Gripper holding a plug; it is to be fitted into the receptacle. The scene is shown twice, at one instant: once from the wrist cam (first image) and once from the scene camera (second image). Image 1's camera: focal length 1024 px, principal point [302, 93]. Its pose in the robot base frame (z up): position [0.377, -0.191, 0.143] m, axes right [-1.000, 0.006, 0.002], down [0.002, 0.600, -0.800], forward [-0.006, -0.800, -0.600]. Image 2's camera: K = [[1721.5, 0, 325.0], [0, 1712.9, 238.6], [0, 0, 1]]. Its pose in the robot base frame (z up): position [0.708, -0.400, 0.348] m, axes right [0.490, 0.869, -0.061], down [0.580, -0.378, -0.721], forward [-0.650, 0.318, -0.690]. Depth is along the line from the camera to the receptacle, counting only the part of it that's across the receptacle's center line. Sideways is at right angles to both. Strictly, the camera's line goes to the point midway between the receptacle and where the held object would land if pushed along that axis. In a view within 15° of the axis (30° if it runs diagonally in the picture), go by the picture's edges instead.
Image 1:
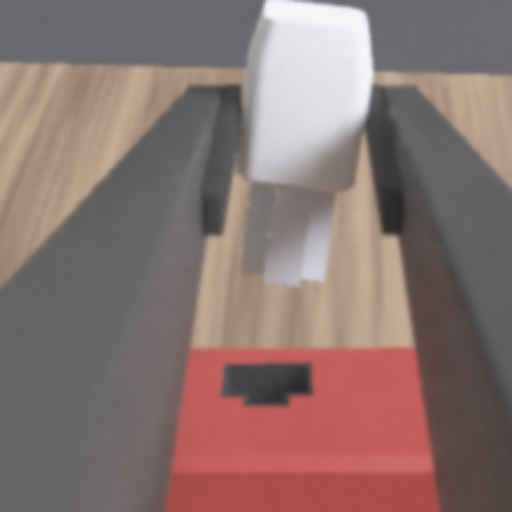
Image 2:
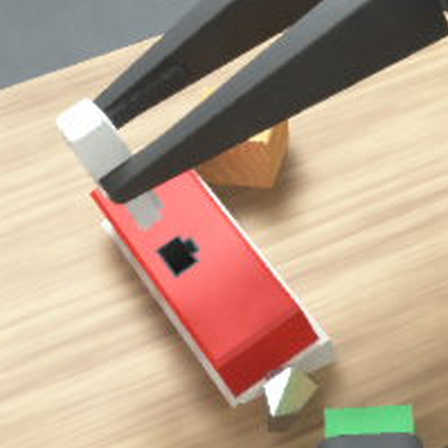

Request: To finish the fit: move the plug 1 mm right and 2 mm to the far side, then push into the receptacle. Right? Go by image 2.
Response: Not yet. That move goes the wrong way. Swing the plug's back end 7.1 degrees to the near side, pivoting on its tip. Move the plug 1 mm right and 2 mm to the near side. Then slide it straight in.
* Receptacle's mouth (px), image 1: [267, 379]
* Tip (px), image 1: [282, 266]
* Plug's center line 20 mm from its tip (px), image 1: [299, 136]
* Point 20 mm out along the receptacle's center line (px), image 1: [265, 258]
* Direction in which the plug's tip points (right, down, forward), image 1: [-0.12, 0.94, 0.33]
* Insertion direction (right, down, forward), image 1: [0.00, 0.94, 0.34]
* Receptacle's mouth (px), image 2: [177, 256]
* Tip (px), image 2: [145, 214]
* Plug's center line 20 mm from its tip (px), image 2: [110, 164]
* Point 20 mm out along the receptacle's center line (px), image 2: [148, 213]
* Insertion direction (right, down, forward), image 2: [0.31, 0.58, 0.75]
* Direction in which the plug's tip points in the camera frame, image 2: [0.38, 0.64, 0.67]
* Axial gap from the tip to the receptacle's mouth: 18 mm
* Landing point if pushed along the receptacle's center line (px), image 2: [171, 253]
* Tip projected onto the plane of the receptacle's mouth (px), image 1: [282, 376]
